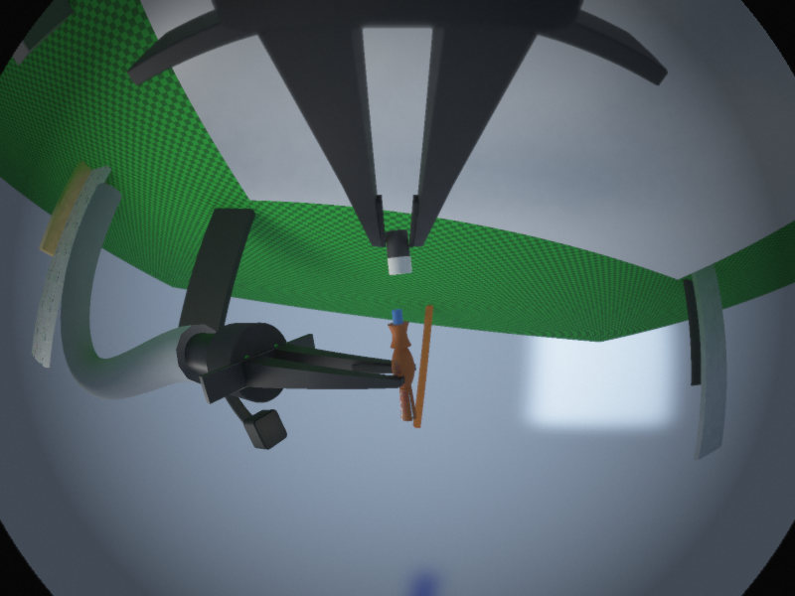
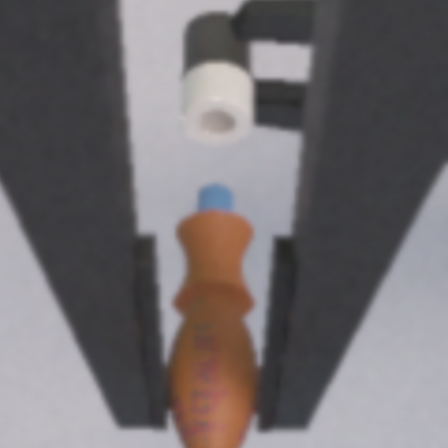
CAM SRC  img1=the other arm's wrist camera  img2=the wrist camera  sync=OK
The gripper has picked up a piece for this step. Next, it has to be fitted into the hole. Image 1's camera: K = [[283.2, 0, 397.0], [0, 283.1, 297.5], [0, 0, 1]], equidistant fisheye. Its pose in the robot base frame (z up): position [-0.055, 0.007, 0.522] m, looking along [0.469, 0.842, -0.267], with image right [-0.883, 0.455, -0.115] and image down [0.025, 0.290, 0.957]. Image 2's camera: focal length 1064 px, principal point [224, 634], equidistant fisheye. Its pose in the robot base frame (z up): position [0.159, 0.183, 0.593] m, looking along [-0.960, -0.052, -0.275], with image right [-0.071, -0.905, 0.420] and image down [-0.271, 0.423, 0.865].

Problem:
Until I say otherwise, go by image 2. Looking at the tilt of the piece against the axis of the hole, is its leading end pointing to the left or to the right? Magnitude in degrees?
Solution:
0.0°
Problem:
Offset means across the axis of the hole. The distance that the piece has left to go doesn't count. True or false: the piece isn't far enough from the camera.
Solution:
True
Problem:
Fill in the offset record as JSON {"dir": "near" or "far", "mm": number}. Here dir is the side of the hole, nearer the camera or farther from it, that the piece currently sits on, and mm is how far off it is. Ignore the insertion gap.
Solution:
{"dir": "near", "mm": 5.0}
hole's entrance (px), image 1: [400, 273]
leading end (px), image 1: [396, 309]
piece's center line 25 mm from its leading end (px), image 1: [401, 351]
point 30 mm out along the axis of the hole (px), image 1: [406, 325]
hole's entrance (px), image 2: [216, 123]
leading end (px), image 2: [215, 194]
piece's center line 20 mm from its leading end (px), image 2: [213, 294]
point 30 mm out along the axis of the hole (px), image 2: [214, 258]
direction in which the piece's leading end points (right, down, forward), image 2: [0.01, -0.97, 0.25]
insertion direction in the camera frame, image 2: [0.01, -0.97, 0.25]
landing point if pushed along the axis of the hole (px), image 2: [216, 104]
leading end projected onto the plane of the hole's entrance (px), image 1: [392, 274]
